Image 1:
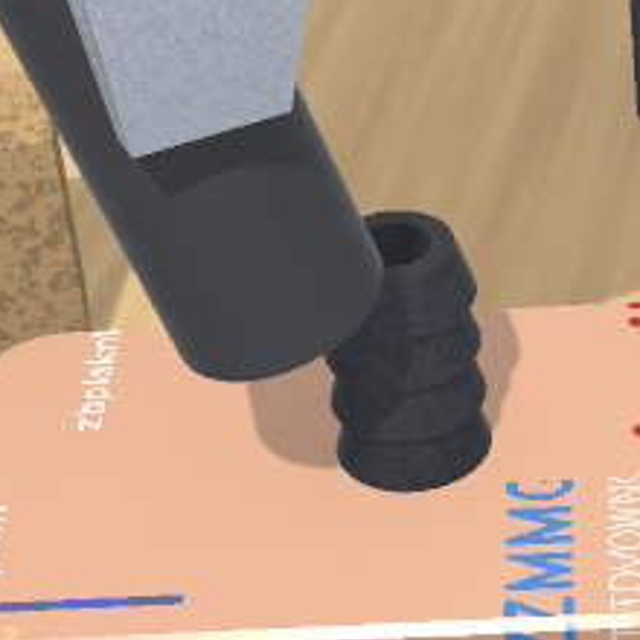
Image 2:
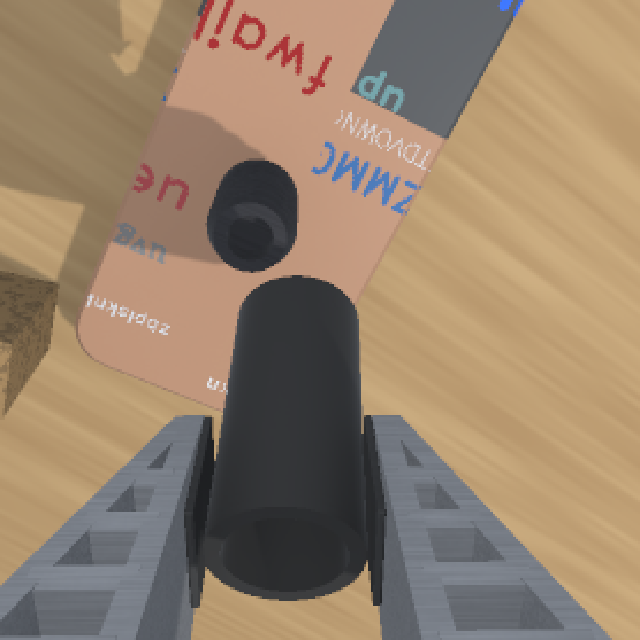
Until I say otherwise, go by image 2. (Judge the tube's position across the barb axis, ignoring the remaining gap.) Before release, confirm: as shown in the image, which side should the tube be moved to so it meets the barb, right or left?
Left

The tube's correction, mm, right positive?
-9 mm

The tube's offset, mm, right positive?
9 mm

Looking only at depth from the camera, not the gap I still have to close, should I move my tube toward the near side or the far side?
Toward the near side.

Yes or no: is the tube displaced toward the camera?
No

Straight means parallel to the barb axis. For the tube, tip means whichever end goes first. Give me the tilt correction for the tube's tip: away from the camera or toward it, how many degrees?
Away from the camera, 15.7°
